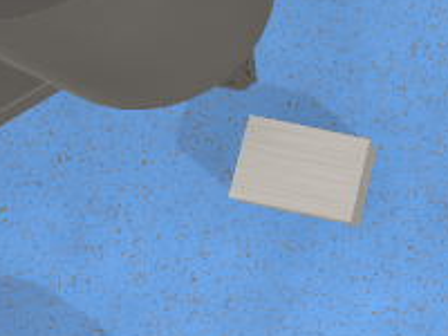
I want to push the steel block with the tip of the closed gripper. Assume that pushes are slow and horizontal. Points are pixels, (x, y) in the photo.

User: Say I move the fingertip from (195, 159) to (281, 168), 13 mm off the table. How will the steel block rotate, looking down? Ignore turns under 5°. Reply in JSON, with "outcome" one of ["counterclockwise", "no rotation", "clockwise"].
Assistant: {"outcome": "no rotation"}
